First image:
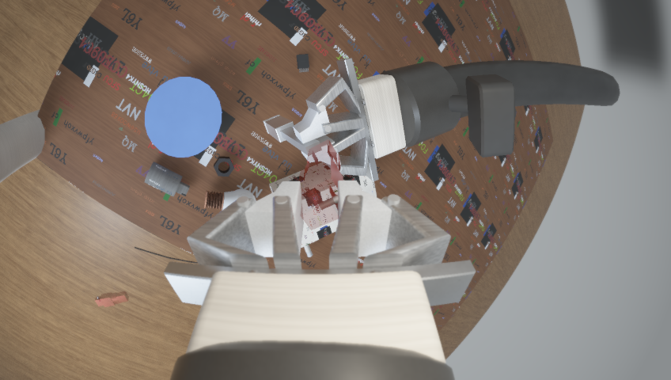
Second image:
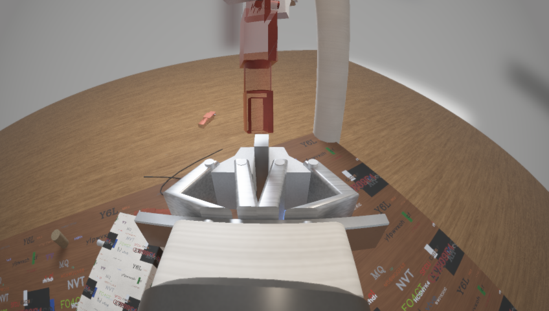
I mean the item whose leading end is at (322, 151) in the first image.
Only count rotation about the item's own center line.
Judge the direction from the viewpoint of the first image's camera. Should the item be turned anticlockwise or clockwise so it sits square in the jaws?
Clockwise

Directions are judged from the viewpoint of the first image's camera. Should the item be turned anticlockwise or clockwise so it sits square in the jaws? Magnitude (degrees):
Clockwise, 28 degrees
